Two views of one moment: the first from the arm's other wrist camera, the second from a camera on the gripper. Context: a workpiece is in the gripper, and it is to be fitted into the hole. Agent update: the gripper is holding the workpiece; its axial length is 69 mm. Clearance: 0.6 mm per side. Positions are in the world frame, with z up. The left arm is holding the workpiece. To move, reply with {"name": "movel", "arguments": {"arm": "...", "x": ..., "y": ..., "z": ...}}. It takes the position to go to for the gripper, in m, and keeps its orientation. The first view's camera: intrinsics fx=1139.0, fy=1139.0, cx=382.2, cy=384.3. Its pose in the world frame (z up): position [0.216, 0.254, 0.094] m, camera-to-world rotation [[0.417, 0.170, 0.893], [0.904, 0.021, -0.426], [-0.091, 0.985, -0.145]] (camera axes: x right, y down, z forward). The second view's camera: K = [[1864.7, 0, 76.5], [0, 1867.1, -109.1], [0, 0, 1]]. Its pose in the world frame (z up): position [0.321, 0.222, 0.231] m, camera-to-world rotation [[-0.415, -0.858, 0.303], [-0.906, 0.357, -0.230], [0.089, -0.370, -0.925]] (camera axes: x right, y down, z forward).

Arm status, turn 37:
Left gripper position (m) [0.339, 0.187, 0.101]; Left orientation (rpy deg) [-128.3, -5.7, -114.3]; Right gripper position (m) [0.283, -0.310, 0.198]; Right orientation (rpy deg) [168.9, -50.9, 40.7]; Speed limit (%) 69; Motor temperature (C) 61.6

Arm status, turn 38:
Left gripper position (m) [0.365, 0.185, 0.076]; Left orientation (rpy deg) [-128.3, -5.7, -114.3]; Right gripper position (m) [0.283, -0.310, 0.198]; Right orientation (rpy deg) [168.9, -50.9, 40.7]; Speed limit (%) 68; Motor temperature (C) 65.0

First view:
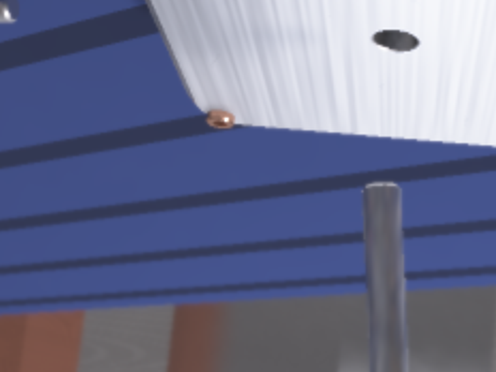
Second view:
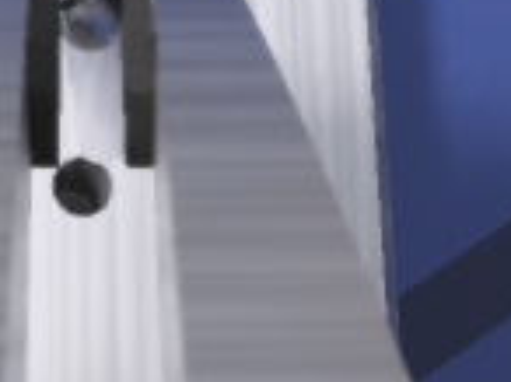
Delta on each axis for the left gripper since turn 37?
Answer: [0.026, -0.002, -0.025]
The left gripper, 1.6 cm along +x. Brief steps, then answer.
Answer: Now at [0.365, 0.185, 0.076]
Move by [0.016, 0.000, 0.000]
x: 0.365 + 0.016 = 0.381
y: 0.185 + 0.000 = 0.185
z: 0.076 + 0.000 = 0.076
=> {"name": "movel", "arguments": {"arm": "left", "x": 0.381, "y": 0.185, "z": 0.076}}
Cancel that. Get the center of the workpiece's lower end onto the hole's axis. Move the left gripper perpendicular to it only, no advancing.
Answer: {"name": "movel", "arguments": {"arm": "left", "x": 0.365, "y": 0.185, "z": 0.076}}
